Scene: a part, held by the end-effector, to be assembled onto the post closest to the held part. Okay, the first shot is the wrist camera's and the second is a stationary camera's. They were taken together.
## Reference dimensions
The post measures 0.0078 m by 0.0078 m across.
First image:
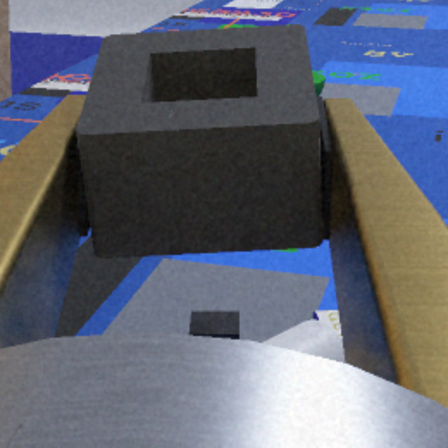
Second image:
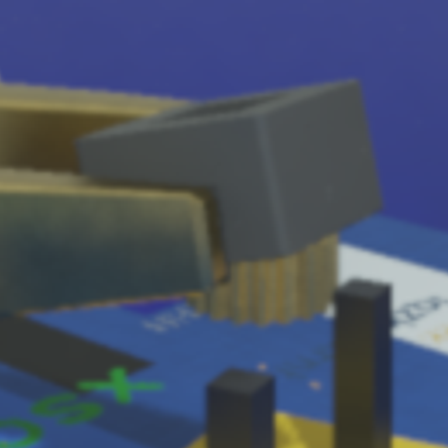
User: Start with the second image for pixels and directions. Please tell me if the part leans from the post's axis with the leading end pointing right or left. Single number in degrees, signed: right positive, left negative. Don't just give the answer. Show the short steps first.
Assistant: Leading end at (245, 241)
20 mm back along its center line: (220, 110)
If it were straight, that would be at (243, 111)
The difference has a component of 23.5 px left
At about 6.74 px/mm, that's 23.5 / 6.74 = 3.5 mm
Its back end leans asin(3.5 / 20) = 10° that way, so its leading end points right
Answer: 10
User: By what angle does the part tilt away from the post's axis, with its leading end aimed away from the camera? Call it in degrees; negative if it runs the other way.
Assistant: -10
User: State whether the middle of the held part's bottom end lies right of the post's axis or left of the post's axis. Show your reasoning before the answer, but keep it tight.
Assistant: Leading end at (245, 241), post at (240, 380)
Gap along the axis ≈ 21.6 mm
Pushed straight on, it lands at (246, 379)
Its miss has a component of 6.4 px right
Scale that way ≈ 6.63 px/mm
Offset = 6.4 / 6.63 = 1.0 mm
Answer: Right
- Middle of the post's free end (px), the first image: (214, 322)
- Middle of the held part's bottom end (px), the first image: (210, 190)
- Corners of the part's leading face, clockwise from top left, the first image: (118, 142), (308, 132), (324, 248), (92, 260)
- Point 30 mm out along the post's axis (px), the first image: (216, 139)
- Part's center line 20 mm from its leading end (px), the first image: (201, 75)
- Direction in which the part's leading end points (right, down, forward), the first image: [0.06, 0.91, 0.41]
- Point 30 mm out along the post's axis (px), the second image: (238, 188)
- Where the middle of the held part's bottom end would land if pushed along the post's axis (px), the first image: (209, 320)
